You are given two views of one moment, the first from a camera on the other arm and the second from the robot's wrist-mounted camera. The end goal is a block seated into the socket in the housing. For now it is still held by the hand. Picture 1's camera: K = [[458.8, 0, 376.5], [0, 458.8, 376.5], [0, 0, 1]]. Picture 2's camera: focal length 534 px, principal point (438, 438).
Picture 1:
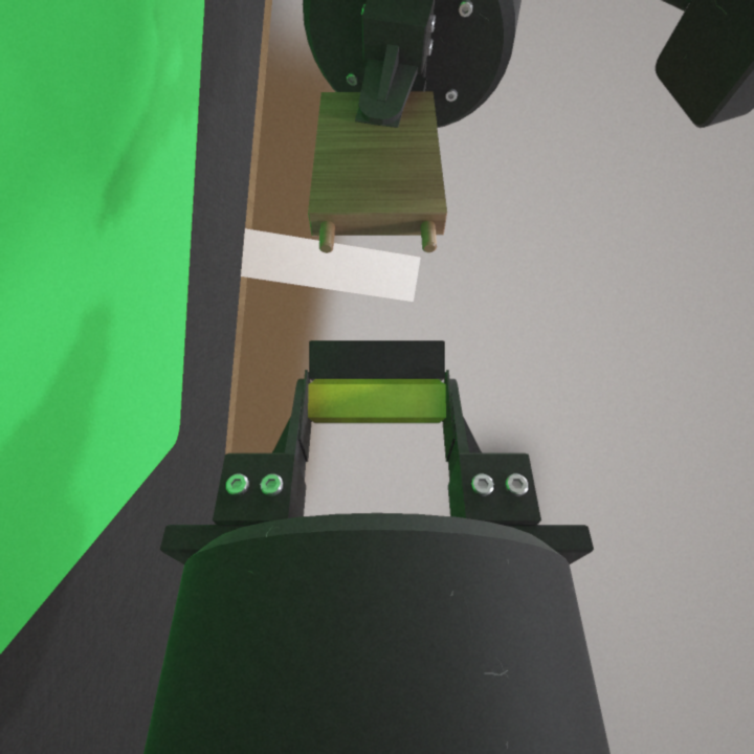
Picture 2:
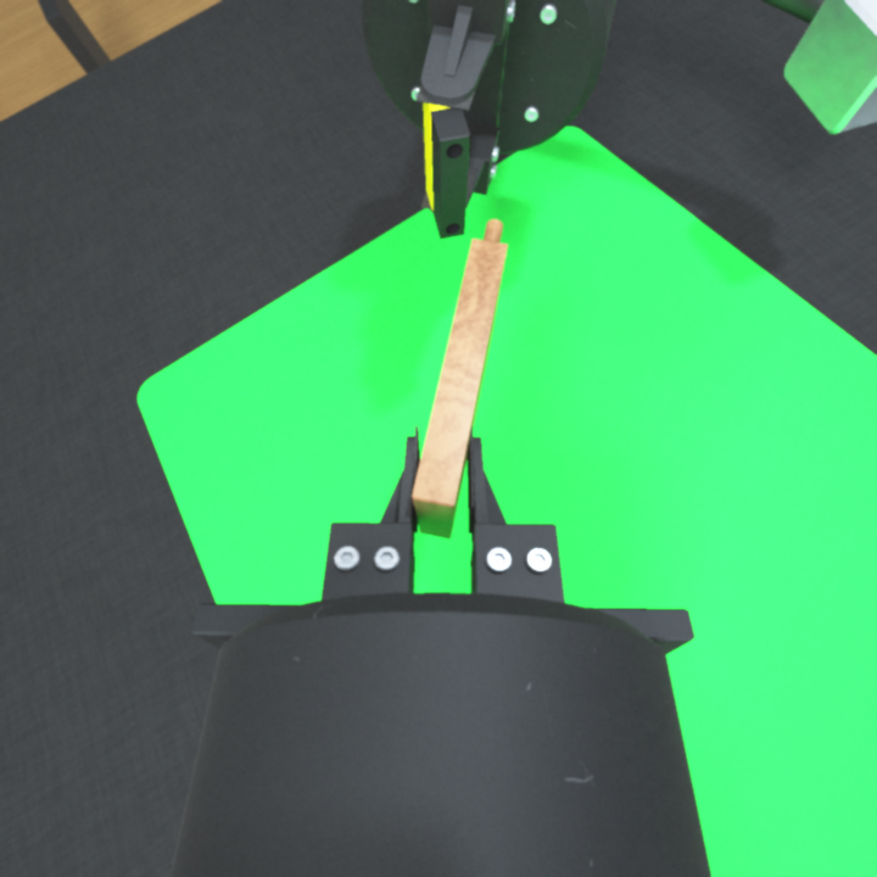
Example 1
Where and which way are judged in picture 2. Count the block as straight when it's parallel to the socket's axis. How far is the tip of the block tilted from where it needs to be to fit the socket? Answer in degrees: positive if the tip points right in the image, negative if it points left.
+23.7°

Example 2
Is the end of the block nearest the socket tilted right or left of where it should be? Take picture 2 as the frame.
right

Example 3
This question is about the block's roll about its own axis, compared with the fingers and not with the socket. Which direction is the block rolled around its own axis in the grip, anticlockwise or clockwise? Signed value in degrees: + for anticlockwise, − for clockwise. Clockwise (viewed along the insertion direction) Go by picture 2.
-0.1

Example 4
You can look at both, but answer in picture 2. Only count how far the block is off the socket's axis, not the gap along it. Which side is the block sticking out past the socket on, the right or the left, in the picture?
right

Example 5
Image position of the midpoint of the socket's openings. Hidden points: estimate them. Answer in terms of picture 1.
(376, 342)

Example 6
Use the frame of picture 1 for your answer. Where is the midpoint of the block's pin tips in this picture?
(377, 248)

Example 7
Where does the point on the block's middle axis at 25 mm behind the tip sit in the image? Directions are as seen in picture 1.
(377, 193)

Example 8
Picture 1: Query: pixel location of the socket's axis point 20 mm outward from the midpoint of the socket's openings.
(376, 277)

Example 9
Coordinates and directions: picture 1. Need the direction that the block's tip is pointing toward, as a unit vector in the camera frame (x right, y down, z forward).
[0.00, 0.86, -0.51]

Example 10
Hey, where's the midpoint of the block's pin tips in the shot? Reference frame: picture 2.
(490, 261)

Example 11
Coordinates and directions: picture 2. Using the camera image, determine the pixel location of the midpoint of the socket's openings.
(453, 193)

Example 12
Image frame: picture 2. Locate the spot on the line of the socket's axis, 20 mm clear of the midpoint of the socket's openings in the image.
(469, 245)

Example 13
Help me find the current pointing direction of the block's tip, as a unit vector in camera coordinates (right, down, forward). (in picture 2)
[0.21, -0.92, 0.33]

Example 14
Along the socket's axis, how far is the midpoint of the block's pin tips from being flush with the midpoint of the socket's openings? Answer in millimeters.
27.2 mm

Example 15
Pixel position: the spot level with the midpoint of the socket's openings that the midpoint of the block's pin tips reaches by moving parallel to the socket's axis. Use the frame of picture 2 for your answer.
(468, 190)

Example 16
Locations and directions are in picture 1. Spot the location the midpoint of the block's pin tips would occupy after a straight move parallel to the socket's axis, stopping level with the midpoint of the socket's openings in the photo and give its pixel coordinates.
(377, 339)
